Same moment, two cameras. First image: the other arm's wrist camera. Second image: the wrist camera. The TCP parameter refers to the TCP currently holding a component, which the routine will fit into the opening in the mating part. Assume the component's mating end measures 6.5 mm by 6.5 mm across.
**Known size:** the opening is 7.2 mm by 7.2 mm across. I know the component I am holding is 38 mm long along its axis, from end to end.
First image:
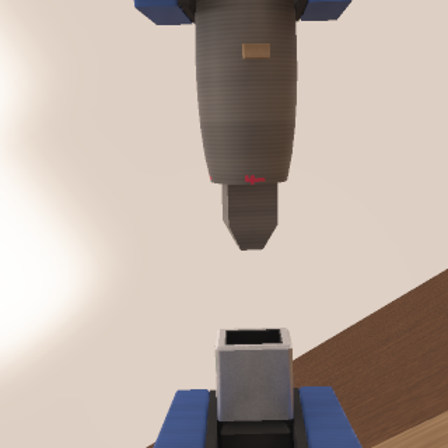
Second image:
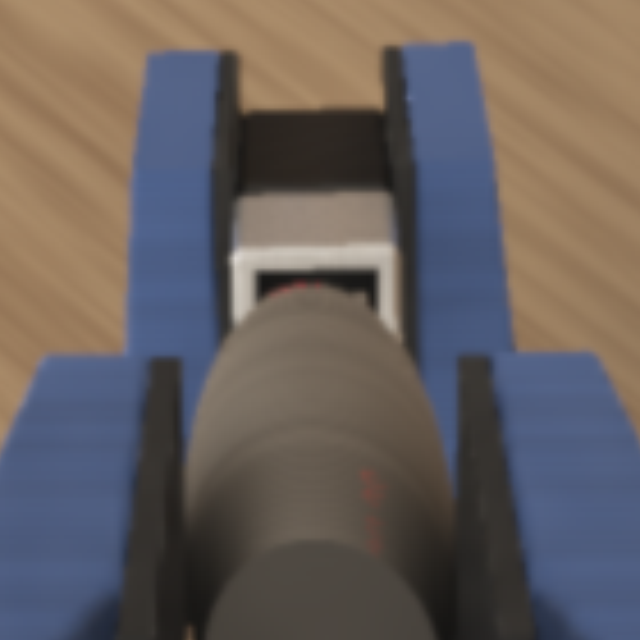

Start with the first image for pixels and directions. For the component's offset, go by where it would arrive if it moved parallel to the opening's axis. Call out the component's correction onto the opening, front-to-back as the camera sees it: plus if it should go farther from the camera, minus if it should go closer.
-4.2 mm
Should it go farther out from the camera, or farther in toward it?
Farther in toward the camera, 4.2 mm.
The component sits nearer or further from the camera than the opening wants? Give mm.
Further, 4.2 mm.
